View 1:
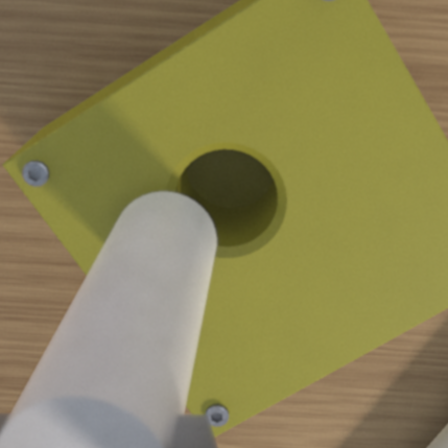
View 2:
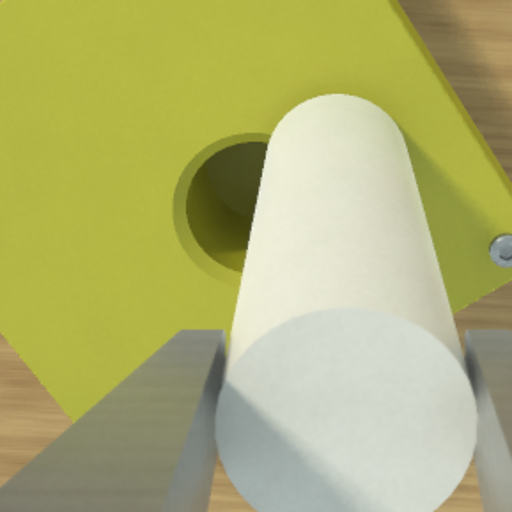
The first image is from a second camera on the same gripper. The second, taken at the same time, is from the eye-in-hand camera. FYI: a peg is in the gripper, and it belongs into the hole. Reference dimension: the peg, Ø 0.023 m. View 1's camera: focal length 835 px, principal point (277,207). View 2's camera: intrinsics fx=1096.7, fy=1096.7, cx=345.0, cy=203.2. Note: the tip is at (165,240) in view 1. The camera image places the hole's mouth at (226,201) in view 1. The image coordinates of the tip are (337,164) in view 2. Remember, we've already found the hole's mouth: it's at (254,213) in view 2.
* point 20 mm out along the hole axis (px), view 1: (221,232)
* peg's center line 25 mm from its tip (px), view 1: (149,285)
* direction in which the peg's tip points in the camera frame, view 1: [0.00, -0.32, 0.95]
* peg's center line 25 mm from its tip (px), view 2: (338,212)
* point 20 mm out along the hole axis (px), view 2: (244,255)
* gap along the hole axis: 1 mm
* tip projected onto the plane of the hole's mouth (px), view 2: (337,161)
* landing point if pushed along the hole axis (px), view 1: (166,237)

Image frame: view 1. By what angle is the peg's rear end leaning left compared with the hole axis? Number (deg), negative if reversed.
1

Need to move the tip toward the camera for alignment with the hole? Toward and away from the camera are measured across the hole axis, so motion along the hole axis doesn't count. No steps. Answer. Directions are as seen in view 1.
yes

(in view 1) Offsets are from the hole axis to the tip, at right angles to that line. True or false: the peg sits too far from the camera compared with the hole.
True

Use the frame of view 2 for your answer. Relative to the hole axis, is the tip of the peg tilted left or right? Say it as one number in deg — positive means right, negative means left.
-1

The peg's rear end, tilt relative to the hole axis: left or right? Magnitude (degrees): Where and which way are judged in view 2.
right, 1°
